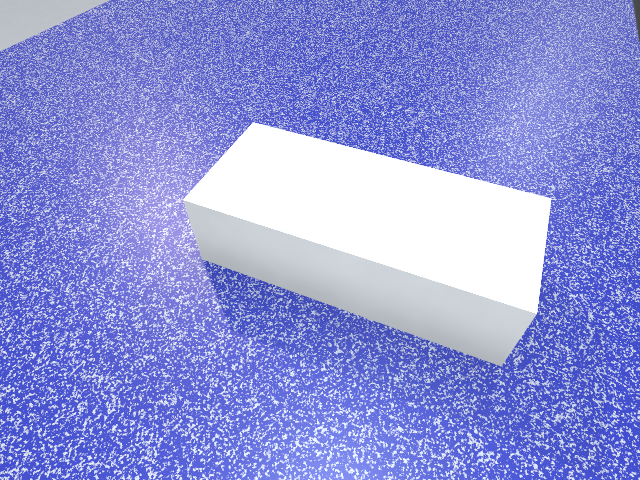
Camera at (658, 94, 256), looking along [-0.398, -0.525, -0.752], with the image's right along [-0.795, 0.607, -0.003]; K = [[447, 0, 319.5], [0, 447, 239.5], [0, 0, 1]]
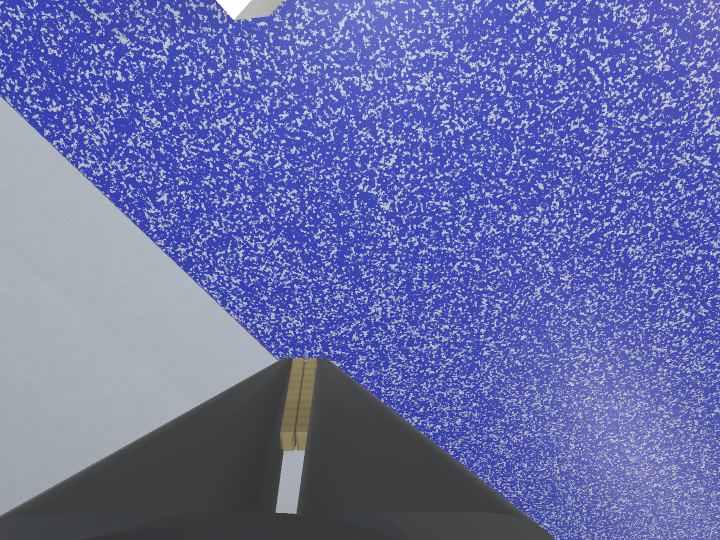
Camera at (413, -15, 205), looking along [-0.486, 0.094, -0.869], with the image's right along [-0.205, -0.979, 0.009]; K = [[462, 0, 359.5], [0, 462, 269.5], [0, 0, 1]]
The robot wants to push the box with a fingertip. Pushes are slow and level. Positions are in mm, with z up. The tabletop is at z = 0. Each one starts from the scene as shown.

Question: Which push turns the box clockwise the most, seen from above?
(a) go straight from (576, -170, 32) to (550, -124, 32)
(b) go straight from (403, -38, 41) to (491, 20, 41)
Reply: (b)
